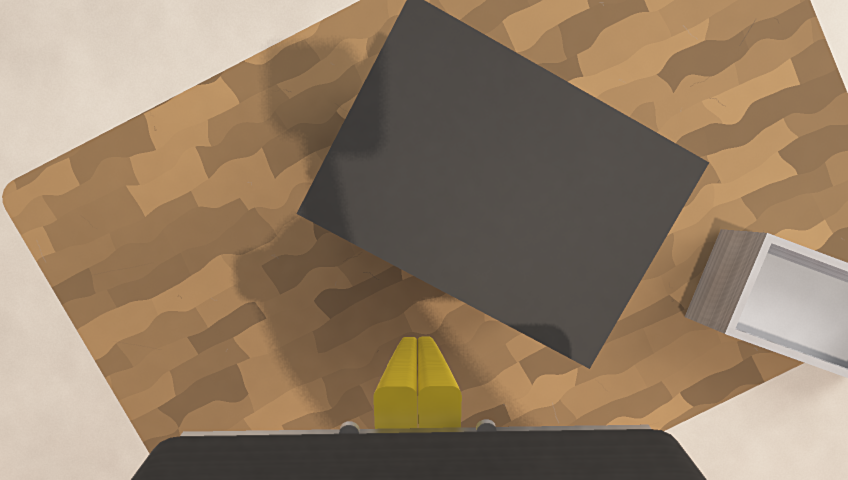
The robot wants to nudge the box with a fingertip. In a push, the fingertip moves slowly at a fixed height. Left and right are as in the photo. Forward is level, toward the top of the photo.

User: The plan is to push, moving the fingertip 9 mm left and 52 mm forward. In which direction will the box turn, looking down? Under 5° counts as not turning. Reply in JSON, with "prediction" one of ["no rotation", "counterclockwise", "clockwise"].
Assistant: {"prediction": "clockwise"}
